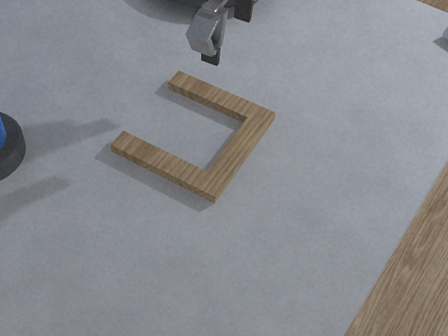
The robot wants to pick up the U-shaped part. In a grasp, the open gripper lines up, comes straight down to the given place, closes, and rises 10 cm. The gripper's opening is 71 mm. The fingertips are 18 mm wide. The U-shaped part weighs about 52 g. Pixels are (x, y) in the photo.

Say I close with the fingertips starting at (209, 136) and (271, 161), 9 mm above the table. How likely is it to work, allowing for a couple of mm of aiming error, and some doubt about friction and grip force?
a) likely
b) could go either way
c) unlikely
b
